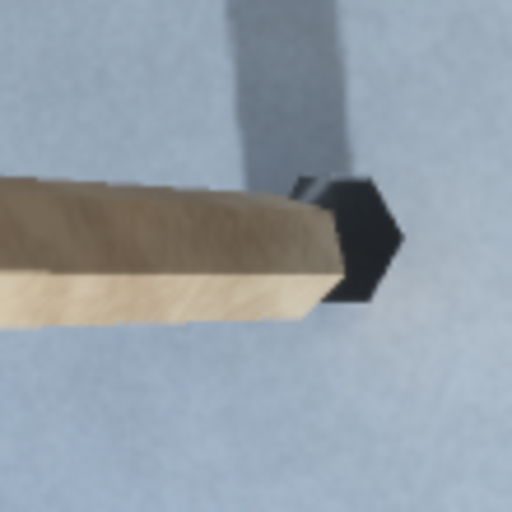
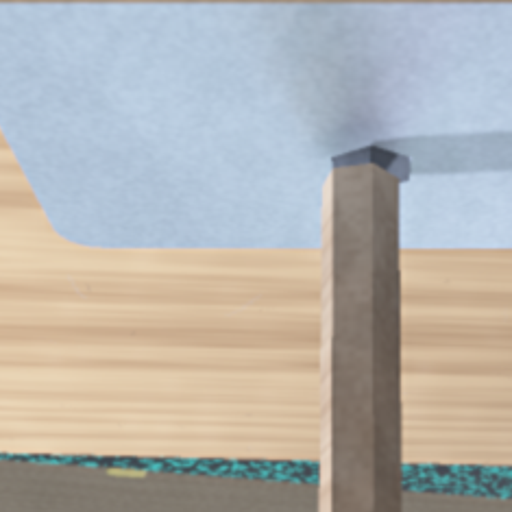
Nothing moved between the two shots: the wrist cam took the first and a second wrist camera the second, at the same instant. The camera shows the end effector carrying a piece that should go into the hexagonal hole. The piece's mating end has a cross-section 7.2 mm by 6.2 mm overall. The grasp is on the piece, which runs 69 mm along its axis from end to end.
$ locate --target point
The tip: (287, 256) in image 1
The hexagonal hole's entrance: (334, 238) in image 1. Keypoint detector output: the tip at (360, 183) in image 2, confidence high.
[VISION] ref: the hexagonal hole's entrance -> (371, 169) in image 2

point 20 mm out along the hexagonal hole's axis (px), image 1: (179, 233)
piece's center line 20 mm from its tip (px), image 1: (125, 253)
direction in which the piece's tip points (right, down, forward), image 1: [0.54, 0.00, 0.84]
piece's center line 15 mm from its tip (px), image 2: (360, 339)
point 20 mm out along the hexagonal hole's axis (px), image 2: (371, 374)
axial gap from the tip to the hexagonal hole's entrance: 0.0024 m
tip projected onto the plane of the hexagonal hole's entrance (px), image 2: (360, 159)
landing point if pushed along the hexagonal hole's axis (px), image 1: (304, 256)

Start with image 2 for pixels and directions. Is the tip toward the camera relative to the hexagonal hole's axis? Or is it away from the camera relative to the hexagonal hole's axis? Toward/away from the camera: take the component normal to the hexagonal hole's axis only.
toward

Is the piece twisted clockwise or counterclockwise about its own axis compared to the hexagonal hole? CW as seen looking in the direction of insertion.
clockwise

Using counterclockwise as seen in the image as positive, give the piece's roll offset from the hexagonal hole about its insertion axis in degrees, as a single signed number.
-17

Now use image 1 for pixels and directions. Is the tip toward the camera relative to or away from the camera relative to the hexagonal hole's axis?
away

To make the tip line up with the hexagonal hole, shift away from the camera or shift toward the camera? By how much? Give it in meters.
0.0018 m toward
